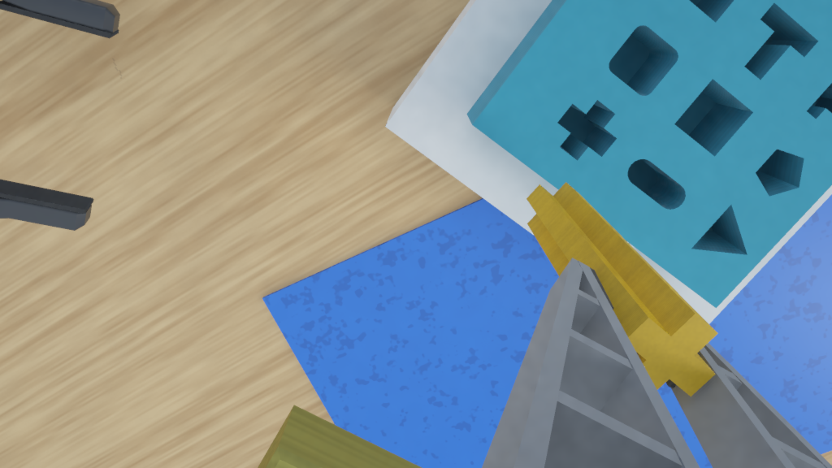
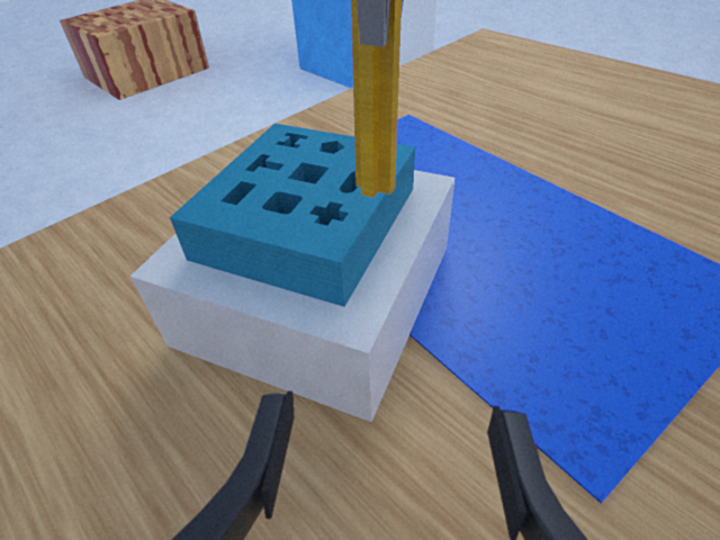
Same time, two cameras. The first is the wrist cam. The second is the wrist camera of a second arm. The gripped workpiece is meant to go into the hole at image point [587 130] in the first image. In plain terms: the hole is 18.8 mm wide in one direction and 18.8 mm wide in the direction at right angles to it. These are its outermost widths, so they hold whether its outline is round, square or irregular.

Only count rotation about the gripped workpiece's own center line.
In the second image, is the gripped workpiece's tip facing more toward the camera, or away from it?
away
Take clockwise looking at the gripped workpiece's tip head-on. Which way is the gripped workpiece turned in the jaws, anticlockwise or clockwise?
anticlockwise
